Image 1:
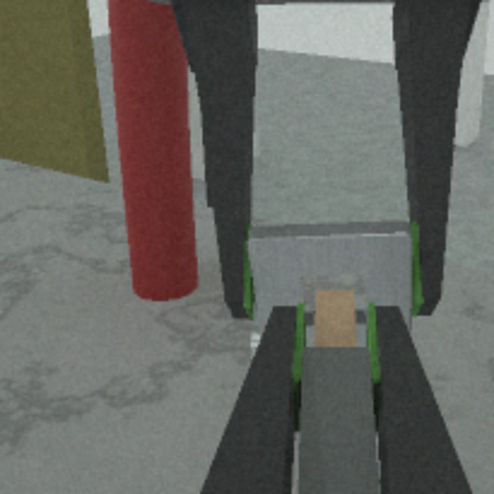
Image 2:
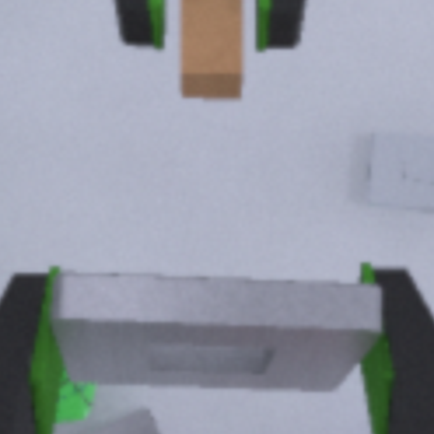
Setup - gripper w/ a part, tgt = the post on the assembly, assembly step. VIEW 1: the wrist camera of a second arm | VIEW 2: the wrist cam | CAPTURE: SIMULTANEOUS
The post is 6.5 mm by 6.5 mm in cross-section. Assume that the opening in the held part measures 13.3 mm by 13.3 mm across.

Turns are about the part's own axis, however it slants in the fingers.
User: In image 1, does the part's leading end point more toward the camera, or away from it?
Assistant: toward
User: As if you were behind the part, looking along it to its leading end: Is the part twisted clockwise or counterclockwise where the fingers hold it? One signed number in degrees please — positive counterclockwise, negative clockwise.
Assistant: -3.0
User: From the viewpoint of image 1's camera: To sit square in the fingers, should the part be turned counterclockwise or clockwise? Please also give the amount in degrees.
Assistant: 3.0 degrees clockwise
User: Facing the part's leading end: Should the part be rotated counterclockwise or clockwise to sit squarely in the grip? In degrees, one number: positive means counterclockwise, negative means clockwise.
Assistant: -3.0
